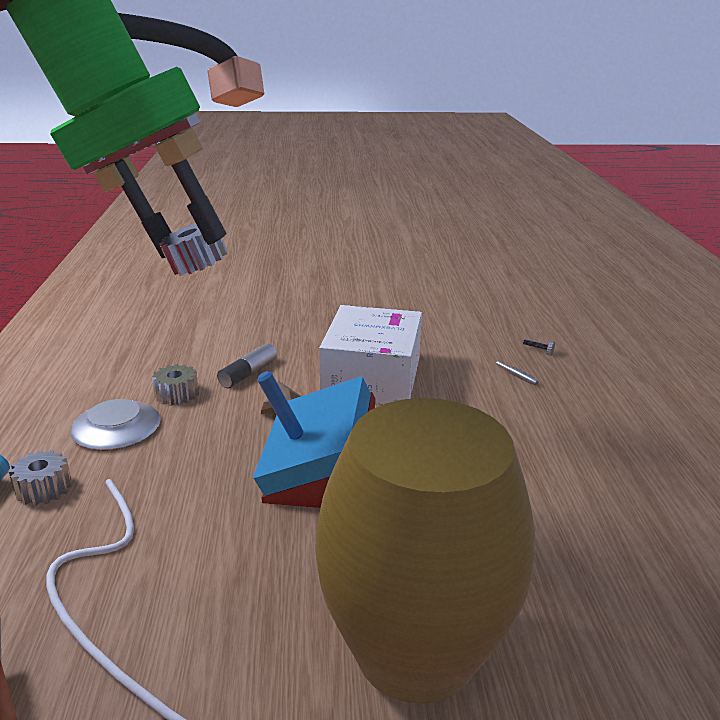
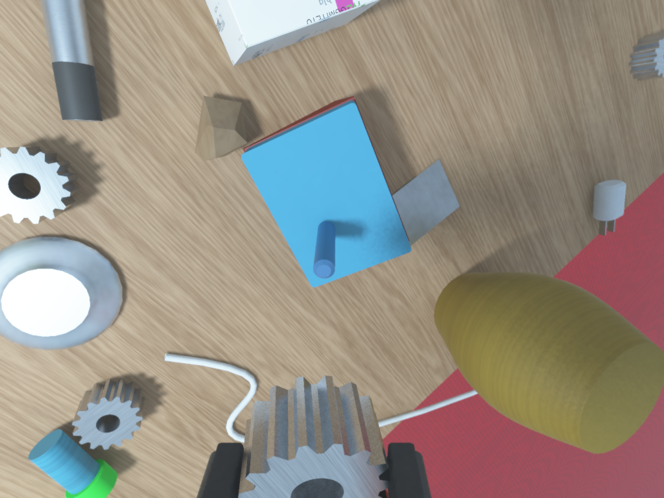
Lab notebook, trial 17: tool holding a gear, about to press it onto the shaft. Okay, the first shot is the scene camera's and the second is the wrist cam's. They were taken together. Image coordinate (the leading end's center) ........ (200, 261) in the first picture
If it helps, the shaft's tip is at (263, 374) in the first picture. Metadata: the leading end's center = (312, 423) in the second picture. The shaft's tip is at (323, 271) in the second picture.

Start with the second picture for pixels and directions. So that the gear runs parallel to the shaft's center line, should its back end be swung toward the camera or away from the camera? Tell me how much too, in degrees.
away, 1°

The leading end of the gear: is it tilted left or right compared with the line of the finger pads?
left

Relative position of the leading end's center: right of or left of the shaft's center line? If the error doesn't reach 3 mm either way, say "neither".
neither

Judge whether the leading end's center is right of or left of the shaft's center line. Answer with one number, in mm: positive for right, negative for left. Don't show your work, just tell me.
-1
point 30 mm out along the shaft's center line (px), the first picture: (243, 338)
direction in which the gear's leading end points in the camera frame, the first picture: [0.30, 0.83, 0.47]
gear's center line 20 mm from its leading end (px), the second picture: (317, 491)
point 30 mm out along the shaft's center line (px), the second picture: (321, 305)
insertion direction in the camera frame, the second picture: [0.02, -0.46, 0.89]
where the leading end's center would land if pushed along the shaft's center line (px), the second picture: (322, 271)
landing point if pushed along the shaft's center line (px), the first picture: (262, 374)

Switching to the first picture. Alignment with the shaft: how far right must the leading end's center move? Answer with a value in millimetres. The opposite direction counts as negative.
0
